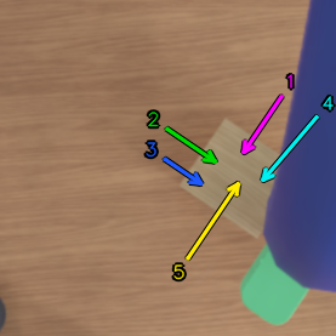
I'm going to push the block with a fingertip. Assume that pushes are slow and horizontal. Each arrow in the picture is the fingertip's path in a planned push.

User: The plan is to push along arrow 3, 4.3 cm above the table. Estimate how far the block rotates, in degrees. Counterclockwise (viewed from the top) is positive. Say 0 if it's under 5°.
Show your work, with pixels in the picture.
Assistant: The push goes from (164, 159) to (200, 183).
In the picture, it goes mostly right.
The center of mass is at (240, 179).
The push's line passes below the center of mass.
Pushing right, below the center of mass, turns it counterclockwise.
Answer: 8
